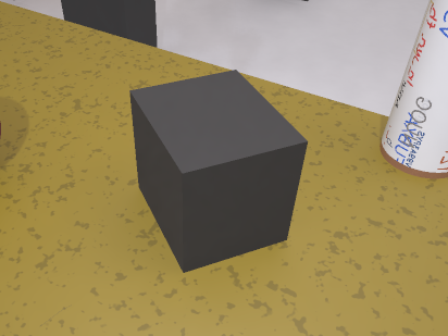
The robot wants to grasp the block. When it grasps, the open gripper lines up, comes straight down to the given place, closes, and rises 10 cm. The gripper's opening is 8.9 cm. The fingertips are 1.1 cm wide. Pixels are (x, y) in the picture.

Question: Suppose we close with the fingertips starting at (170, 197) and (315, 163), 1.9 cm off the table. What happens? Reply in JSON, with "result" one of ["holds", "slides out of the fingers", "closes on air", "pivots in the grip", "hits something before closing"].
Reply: {"result": "hits something before closing"}
